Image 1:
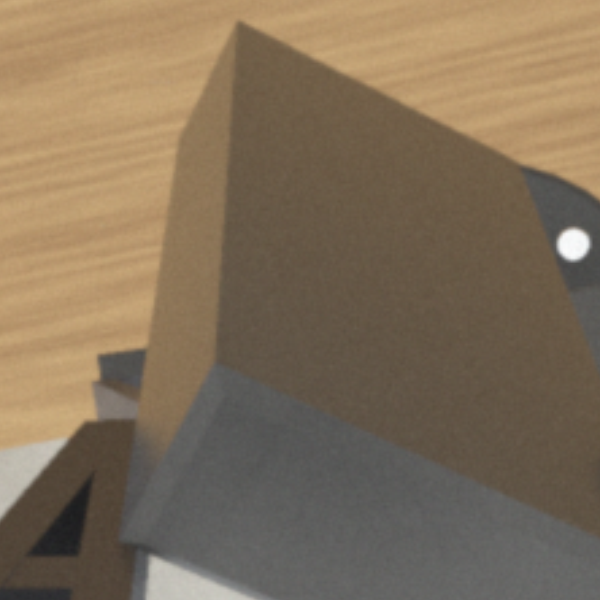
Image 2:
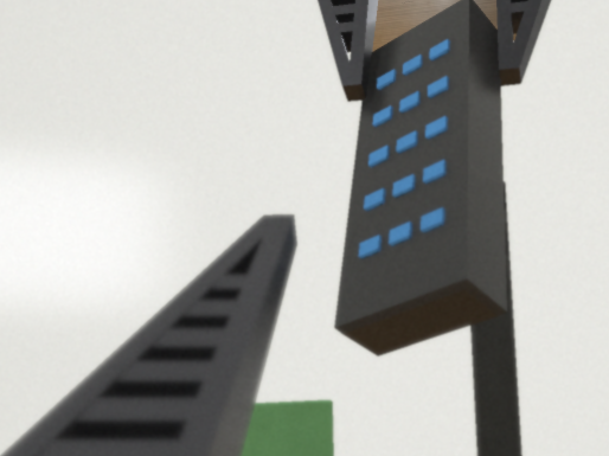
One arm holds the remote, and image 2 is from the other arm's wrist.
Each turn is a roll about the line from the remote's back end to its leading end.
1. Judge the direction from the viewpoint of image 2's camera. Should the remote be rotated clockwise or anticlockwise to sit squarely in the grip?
clockwise

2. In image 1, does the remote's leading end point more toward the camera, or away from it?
away

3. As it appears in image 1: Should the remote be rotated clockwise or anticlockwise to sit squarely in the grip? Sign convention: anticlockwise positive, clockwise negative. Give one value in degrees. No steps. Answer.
27
